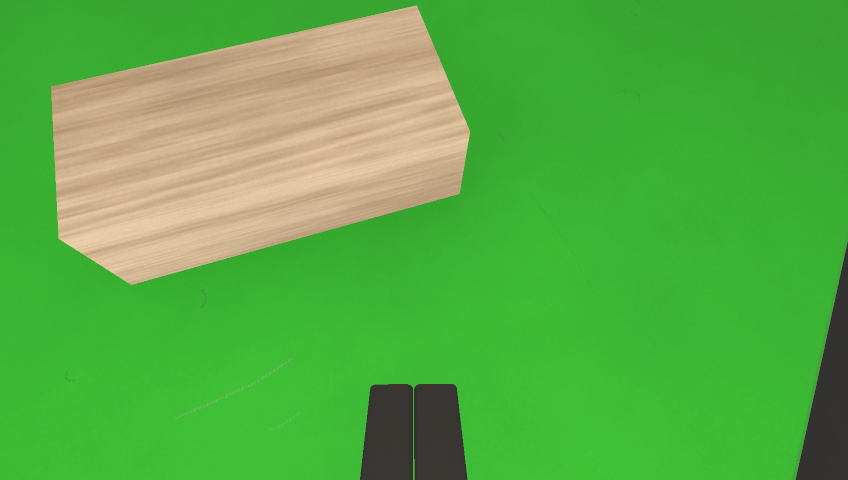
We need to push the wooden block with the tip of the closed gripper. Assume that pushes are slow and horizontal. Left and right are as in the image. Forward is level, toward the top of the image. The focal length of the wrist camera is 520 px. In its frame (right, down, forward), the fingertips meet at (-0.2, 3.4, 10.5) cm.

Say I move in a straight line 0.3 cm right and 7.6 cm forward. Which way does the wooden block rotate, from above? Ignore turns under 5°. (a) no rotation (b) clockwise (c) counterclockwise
c

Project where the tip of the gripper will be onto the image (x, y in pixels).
(427, 102)

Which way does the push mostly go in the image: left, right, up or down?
up

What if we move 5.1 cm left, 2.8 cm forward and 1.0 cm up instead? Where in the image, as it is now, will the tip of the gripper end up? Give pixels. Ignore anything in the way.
(166, 257)

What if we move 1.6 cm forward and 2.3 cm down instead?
(412, 349)
